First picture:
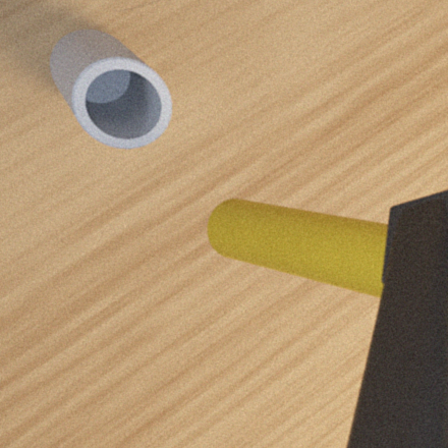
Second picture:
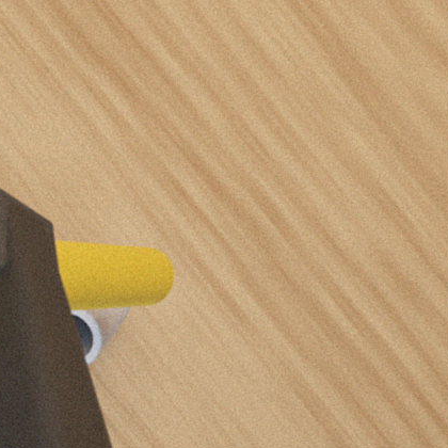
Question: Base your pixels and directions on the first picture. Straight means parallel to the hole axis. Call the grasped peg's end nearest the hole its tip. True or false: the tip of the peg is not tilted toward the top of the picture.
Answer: True

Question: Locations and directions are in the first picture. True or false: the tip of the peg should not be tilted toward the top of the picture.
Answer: False

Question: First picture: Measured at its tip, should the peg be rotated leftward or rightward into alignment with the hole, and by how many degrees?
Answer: Rightward, 18°

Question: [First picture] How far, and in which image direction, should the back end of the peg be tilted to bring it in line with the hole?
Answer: 18° to the left

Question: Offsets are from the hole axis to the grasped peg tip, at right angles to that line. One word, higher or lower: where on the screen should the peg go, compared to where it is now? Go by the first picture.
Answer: higher

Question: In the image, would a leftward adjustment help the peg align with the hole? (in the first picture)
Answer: Yes
